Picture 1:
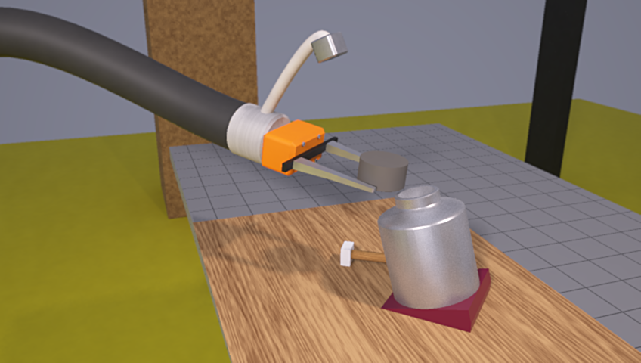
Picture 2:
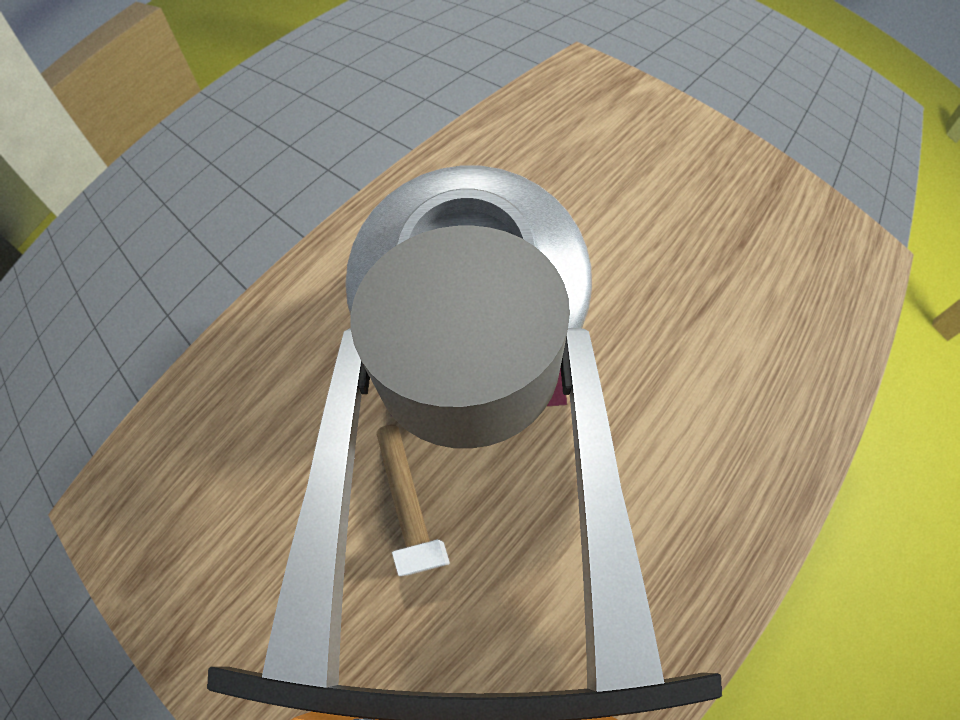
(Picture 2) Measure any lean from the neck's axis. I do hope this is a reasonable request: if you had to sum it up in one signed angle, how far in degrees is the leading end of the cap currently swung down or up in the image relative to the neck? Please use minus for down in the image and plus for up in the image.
-21°

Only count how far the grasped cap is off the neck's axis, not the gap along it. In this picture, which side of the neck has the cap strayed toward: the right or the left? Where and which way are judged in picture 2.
It has strayed toward the right.

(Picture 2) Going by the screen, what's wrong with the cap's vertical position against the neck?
It's low

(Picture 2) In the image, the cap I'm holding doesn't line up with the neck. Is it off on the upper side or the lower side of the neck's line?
lower

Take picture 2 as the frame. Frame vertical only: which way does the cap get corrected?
Toward the top

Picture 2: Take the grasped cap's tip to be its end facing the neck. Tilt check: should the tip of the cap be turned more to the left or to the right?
left
